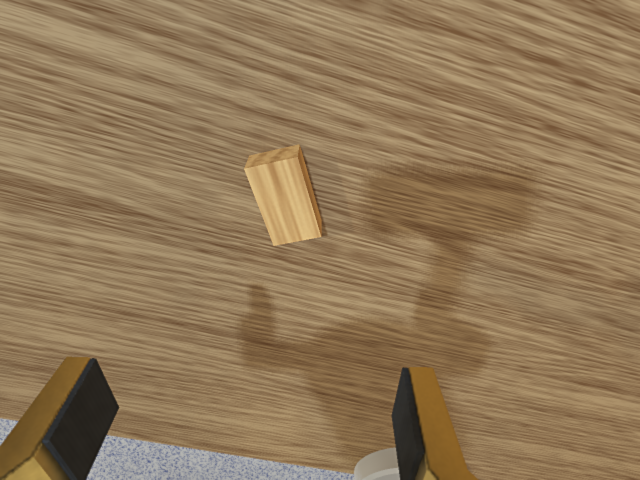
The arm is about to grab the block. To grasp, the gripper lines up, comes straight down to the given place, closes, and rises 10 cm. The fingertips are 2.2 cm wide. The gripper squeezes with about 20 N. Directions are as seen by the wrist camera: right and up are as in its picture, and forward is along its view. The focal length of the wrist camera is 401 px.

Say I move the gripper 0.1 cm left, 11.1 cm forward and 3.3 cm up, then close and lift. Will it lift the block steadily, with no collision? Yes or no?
No

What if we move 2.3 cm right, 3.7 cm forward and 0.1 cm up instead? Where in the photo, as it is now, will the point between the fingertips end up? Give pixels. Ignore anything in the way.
(334, 346)

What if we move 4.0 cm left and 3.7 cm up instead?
(103, 249)

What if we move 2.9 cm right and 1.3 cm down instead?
(361, 436)

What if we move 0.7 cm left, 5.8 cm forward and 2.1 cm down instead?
(259, 387)
